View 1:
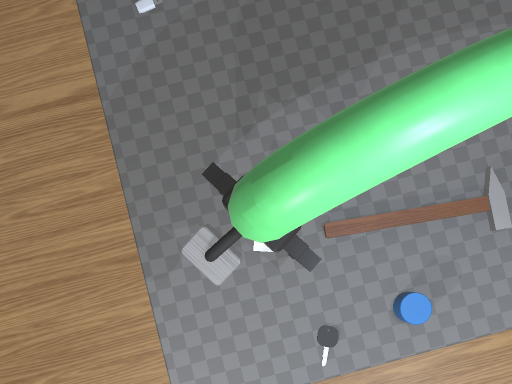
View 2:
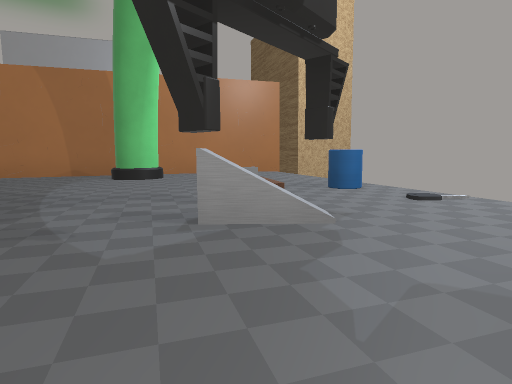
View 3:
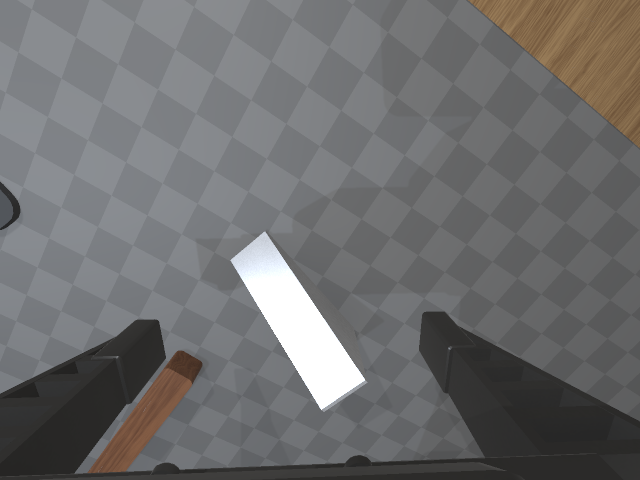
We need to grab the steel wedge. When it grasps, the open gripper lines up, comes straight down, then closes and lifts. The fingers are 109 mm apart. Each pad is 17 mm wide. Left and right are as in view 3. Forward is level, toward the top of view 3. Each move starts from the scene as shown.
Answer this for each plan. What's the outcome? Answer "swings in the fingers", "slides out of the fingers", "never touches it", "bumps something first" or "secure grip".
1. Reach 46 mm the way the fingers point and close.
secure grip
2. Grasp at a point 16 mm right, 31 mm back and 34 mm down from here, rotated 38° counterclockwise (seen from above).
secure grip
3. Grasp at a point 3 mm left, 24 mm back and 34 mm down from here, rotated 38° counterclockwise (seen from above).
secure grip
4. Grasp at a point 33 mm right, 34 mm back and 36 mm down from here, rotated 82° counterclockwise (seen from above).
slides out of the fingers
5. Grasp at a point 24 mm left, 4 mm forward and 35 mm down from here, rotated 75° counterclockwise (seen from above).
slides out of the fingers
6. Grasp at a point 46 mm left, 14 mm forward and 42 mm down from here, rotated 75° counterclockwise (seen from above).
never touches it
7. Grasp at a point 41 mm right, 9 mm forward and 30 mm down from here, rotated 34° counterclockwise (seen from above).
bumps something first
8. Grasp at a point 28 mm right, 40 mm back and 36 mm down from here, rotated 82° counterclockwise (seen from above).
slides out of the fingers
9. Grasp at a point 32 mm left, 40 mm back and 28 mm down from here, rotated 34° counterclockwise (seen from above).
bumps something first
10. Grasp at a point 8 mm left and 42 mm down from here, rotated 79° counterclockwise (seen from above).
slides out of the fingers
